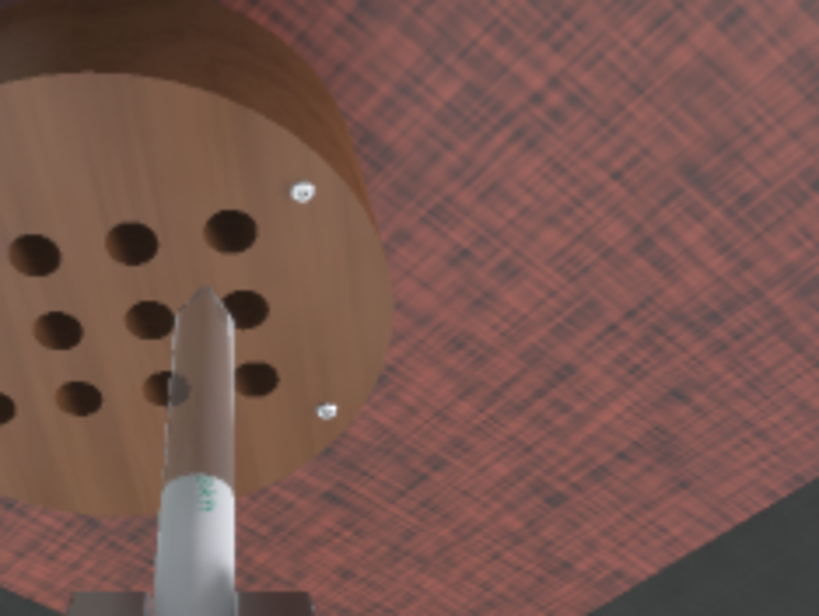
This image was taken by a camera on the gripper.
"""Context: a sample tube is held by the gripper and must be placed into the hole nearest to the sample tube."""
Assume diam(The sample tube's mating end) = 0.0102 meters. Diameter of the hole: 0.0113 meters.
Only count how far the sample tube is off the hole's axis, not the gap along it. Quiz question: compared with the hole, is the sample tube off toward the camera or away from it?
Toward it
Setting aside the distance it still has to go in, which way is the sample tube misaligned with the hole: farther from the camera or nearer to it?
Nearer
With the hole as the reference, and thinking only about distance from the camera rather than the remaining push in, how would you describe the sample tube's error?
Closer to the camera than the target
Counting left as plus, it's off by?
5.2 mm
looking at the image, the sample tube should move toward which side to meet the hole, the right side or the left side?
the right side
